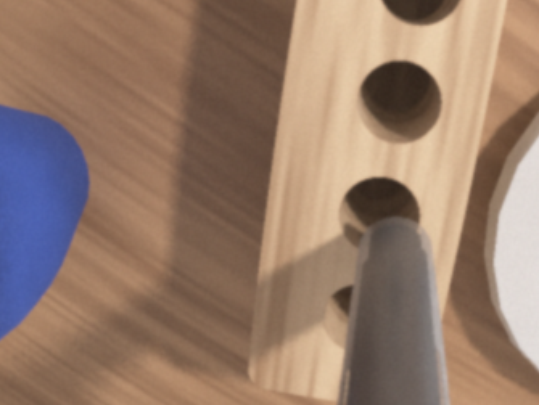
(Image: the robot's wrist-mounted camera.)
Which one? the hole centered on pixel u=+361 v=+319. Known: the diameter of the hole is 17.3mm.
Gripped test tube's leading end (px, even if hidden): (395, 250)
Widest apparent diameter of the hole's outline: 78 px
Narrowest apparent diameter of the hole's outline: 69 px
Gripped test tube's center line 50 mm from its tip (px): (393, 384)
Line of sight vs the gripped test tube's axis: 23°
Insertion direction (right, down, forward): [0.00, -0.23, 0.97]
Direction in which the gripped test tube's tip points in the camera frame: [0.01, -0.27, 0.96]
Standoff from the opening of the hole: 3.6 mm
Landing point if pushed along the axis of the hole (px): (395, 244)
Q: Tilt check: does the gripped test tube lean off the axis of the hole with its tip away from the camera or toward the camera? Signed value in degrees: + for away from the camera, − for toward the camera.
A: -3
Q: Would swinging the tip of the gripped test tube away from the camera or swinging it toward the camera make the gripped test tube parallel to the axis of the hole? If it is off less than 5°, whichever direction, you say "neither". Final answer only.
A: neither
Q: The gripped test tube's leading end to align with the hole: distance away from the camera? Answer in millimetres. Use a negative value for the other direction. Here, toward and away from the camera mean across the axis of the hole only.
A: +18.1
